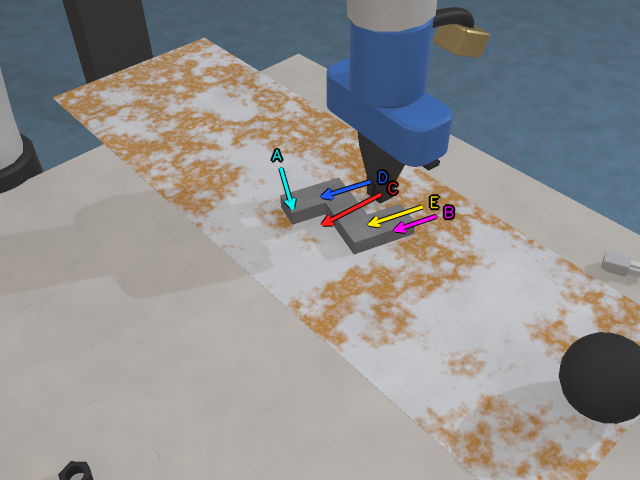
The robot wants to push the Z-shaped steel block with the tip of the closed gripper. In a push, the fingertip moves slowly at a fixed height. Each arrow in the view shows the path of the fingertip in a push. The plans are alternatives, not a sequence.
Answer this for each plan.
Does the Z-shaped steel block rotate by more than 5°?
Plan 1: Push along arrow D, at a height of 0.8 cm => Yes.
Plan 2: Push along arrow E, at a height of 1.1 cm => Yes.
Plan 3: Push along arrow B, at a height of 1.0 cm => Yes.
